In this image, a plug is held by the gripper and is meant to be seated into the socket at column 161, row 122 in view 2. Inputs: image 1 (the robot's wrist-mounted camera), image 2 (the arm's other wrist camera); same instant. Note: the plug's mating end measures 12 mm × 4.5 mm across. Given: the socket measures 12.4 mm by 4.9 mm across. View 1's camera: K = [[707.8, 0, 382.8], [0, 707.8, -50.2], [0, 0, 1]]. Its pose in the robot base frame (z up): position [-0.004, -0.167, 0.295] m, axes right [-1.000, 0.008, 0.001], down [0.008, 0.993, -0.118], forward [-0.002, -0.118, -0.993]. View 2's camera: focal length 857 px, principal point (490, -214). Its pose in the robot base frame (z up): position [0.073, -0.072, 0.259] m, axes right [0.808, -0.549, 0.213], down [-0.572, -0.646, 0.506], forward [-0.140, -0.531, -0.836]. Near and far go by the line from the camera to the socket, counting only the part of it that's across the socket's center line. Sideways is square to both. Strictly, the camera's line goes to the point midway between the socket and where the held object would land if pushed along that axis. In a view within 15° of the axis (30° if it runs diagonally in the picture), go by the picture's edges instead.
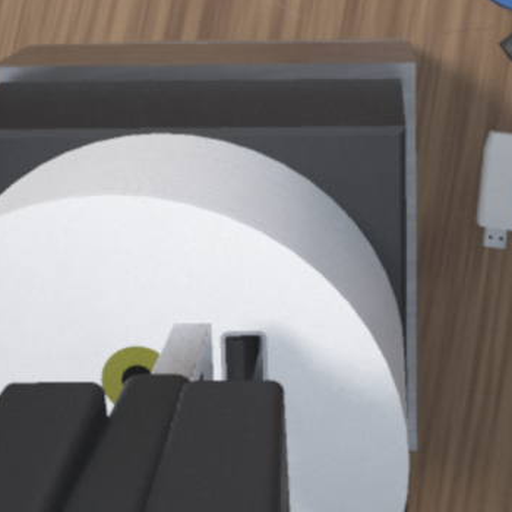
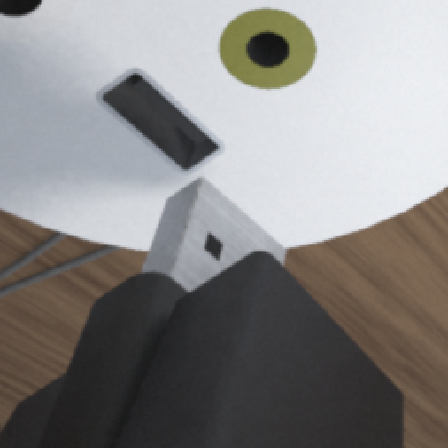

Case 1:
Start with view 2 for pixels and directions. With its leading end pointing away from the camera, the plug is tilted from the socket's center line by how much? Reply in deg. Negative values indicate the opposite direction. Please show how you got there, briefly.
If it were straight, the plug would be seen about 47° from end-on
It's seen about 47° from end-on
Its back end leans 47 - 47 = 0°
=> 0
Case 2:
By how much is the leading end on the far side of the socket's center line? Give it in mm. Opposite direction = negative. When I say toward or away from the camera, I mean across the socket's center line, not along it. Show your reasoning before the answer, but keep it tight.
View 2: leading end at (228, 223), socket at (161, 122)
View 1: leading end at (194, 369), socket at (244, 378)
Let g be the gap along the axis, d the offset away from view 2's camera, and s the offset to the right in view 2
s ≈ 9.1 mm
In view 2 it looks 6.7 mm out along the axis: 0.68 g + 0.73 d - 0.05 s = 6.7
In view 1 it looks 0.2 mm out along the axis: 0.63 g - 0.59 d - 0.51 s = 0.2
Solving: g = 9.0 mm, d = 1.4 mm
=> +1.4
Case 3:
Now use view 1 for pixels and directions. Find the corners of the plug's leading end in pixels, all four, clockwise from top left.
(173, 321), (212, 321), (215, 415), (177, 415)
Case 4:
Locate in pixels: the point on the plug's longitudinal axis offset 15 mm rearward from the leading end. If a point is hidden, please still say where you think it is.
(154, 478)
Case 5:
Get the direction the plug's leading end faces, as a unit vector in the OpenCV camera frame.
[0.00, -0.12, 0.99]
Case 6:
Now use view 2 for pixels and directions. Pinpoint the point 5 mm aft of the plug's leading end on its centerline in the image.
(216, 269)
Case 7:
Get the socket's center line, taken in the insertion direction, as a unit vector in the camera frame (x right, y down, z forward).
[-0.08, -0.34, 0.94]
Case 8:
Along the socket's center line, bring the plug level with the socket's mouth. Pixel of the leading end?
(246, 152)
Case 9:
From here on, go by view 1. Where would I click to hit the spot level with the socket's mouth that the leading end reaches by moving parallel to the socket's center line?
(212, 320)
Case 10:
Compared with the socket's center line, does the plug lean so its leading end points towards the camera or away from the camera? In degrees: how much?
0 degrees
